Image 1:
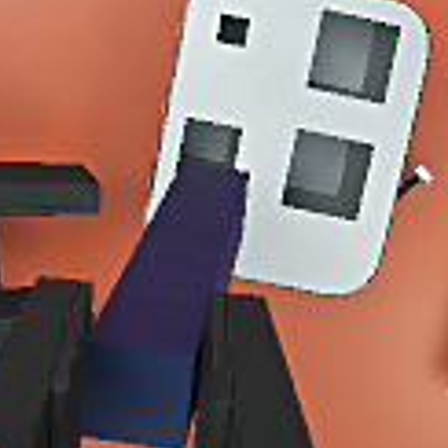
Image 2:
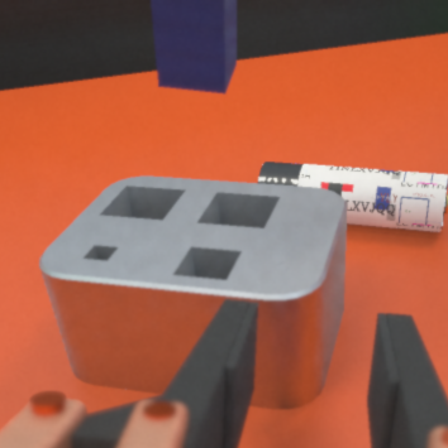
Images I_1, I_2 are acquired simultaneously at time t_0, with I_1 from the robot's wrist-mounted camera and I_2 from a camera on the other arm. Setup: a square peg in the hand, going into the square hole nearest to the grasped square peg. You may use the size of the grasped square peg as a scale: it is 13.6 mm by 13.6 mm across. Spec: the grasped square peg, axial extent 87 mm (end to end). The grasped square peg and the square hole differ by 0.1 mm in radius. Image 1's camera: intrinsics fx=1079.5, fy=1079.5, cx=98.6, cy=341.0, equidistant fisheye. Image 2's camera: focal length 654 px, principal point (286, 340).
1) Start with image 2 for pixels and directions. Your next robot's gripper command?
Tilt the square peg's tail end 4° left and 9° to the far side, pivoting on its tip. Roll it 6° clockwise, as seen from its tail end. Move the square peg 3 mm left and 1 mm to the far side. Then guide it straight in.
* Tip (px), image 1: (212, 199)
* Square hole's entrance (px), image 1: (208, 150)
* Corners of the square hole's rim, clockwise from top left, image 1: (185, 116), (243, 128), (231, 184), (174, 172)
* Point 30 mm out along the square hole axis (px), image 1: (213, 171)
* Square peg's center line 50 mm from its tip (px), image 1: (177, 290)
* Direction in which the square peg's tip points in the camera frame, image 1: [0.21, -0.40, 0.89]
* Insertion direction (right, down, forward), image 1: [0.06, -0.32, 0.95]
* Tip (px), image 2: (198, 75)
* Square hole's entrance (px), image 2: (208, 262)
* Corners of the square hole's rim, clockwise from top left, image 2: (191, 246), (242, 251), (226, 280), (172, 275)
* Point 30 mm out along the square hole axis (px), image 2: (194, 148)
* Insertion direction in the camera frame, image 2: [0.03, 0.78, 0.62]
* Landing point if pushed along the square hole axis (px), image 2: (219, 264)
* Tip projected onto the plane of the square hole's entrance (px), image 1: (205, 162)
